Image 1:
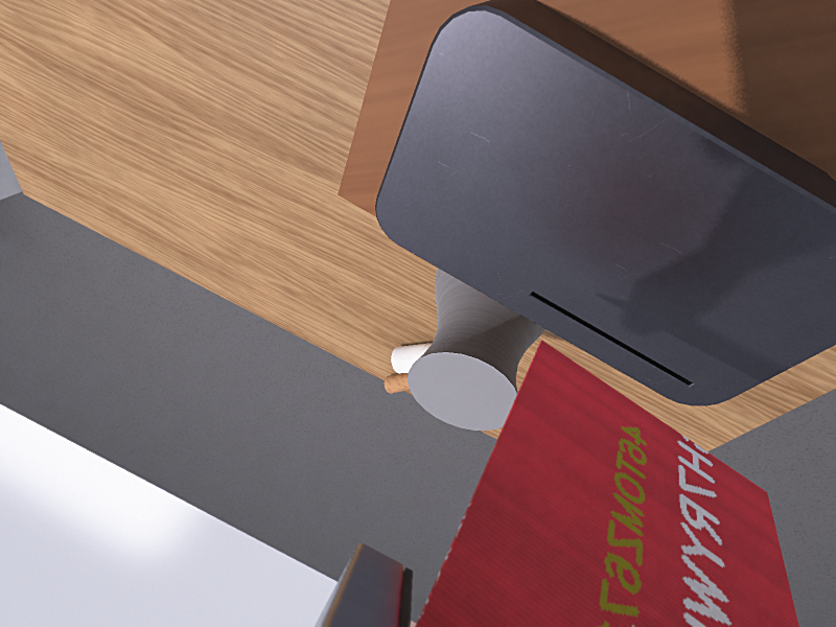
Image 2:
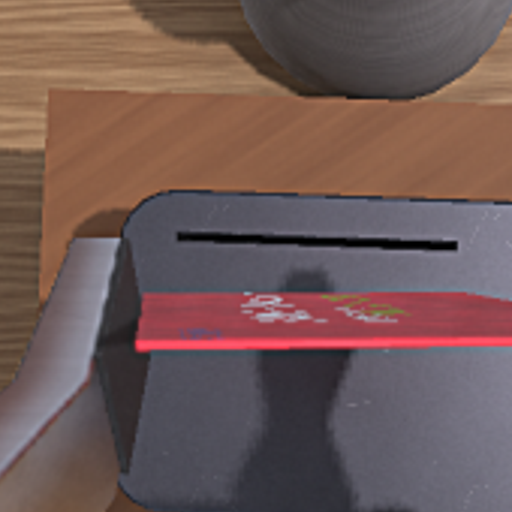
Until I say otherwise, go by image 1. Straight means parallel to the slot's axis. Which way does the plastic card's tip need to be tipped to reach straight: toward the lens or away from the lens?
Toward the lens, by 10°.
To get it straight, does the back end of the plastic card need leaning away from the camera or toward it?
Away from the camera
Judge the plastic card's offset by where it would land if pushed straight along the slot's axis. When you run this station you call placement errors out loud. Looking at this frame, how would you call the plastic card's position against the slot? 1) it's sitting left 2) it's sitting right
2
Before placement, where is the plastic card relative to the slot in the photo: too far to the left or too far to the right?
It's too far to the right.
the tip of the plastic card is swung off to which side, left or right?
right
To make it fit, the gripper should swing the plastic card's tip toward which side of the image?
Left
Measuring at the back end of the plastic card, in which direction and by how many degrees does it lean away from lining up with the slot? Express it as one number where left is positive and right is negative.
+5°
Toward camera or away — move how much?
8.8 mm away from the camera.
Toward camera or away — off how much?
8.8 mm toward the camera.
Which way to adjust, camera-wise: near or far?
Far.
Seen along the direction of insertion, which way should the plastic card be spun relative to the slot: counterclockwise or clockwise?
It should be spun clockwise.
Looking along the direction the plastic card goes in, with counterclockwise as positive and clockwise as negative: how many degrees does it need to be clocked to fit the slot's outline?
-2°
